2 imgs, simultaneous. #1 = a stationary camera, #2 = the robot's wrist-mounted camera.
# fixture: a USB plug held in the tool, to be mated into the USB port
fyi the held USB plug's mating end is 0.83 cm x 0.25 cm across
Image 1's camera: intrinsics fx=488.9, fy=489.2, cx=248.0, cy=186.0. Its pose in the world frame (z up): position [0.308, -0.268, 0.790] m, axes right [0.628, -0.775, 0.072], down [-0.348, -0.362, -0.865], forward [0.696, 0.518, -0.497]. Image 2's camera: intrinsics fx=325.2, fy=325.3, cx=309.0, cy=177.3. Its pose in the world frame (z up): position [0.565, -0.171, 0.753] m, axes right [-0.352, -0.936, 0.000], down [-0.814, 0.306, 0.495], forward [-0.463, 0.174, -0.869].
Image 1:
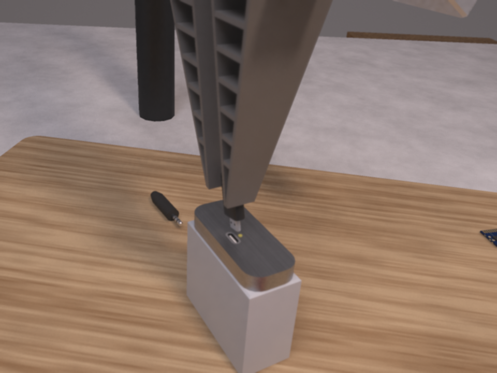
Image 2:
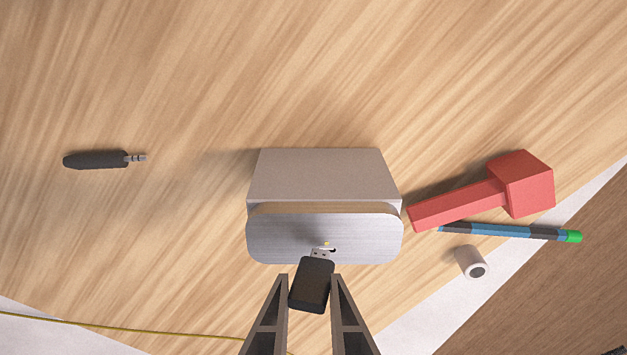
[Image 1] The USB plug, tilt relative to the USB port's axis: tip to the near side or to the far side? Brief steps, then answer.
Tip at (235,228)
10 mm back along its center line: (234,210)
If it were straight, that would be at (236,212)
The difference has a component of 1.9 px to the far side
At about 1.08 px/mm, that's 1.9 / 1.08 = 1.8 mm
Its rear end leans asin(1.8 / 10) = 10° that way, so its tip points to the near side
Answer: Near side

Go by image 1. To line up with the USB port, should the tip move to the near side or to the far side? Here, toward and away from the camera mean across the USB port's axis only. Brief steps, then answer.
Image 1: tip at (235,228), USB port at (233,237)
Image 2: tip at (321,250), USB port at (326,250)
Let g be the gap along the axis, d the offset away from image 1's camera, and s the offset to the right in image 1
s ≈ 1.0 mm
In image 1 it looks 4.7 mm out along the axis: 0.81 g + 0.59 d = 4.7
In image 2 it looks 0.2 mm out along the axis: 0.67 g - 0.43 d - 0.6 s = 0.2
Solving: g = 3.4 mm, d = 3.4 mm
Answer: Near side

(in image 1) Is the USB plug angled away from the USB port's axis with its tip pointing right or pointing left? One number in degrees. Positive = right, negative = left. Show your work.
Tip at (235,228)
10 mm back along its center line: (234,210)
If it were straight, that would be at (236,212)
The difference has a component of 2.9 px left
At about 1.98 px/mm, that's 2.9 / 1.98 = 1.5 mm
Its rear end leans asin(1.5 / 10) = 9° that way, so its tip points right
Answer: 9
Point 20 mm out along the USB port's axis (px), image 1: (235,204)
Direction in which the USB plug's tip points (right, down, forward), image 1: [0.07, 0.94, 0.33]
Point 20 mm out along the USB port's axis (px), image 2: (328,285)
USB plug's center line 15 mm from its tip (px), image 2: (313,277)
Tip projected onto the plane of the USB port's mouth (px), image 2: (321,245)
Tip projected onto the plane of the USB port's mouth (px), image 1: (235,234)

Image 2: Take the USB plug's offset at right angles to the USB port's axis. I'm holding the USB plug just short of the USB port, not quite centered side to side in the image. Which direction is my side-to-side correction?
Rightward.

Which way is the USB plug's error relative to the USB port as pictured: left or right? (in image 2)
Left

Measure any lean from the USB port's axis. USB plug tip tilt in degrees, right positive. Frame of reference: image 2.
13
